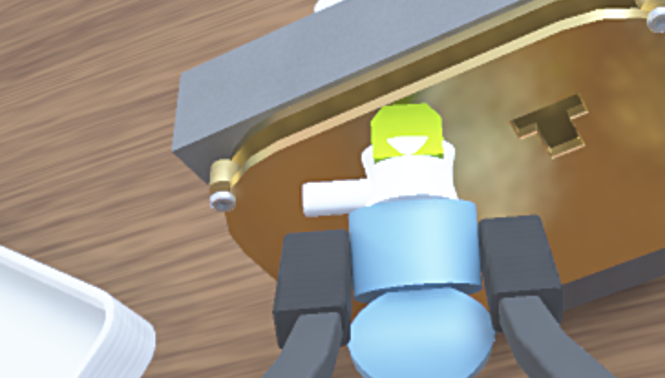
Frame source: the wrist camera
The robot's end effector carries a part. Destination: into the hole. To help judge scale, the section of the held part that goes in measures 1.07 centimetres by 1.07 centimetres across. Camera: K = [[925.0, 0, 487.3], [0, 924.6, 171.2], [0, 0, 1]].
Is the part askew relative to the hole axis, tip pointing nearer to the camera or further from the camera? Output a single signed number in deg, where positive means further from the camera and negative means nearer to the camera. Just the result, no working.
-14.6
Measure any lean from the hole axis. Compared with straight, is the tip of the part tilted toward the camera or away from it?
The tip is tilted 14.6° toward the camera.
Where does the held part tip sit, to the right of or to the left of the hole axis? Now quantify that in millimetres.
24.1 mm left
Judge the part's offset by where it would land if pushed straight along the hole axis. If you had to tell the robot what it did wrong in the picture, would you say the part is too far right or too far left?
I'd say it's too far left.
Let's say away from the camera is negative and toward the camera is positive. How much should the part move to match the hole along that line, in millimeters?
-12.0 mm
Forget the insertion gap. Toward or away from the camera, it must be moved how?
Away from the camera
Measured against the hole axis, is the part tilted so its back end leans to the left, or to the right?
left
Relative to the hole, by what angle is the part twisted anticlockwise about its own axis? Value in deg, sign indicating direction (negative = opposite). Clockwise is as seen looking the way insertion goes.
-24.2
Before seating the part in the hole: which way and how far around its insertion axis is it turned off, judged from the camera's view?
clockwise 24.2°
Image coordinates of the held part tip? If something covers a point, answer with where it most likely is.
(405, 115)
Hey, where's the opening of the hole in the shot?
(556, 130)
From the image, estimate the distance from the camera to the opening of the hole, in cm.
15.9 cm
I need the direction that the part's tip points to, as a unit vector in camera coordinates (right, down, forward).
[-0.10, -0.89, 0.45]
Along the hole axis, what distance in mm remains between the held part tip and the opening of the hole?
1.7 mm
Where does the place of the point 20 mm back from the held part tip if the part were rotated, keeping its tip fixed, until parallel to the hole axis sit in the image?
(416, 210)
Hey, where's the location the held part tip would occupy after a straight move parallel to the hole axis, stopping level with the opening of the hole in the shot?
(404, 108)
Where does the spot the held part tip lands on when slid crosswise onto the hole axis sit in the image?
(558, 137)
